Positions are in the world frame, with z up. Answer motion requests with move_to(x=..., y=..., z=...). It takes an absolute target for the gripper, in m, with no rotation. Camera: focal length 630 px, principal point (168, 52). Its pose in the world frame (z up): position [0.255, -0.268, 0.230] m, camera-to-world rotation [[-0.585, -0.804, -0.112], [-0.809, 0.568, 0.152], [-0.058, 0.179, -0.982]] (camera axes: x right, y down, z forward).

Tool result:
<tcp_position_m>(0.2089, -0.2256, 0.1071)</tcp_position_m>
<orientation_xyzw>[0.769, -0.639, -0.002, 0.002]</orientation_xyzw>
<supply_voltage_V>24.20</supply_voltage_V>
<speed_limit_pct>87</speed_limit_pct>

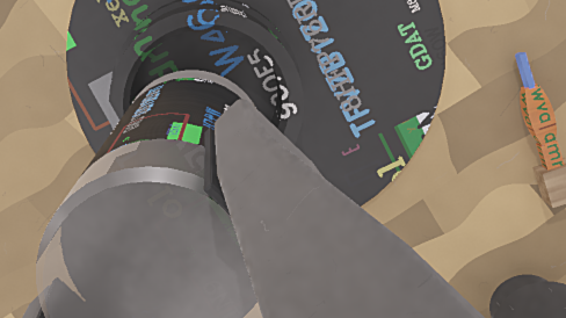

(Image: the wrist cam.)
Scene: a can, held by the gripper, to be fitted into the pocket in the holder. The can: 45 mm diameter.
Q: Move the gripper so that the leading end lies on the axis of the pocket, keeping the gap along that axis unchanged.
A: move_to(x=0.2138, y=-0.2337, z=0.1071)

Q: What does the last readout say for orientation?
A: [0.769, -0.639, -0.002, 0.002]

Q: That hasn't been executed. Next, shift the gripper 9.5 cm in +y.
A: move_to(x=0.2089, y=-0.1306, z=0.1071)
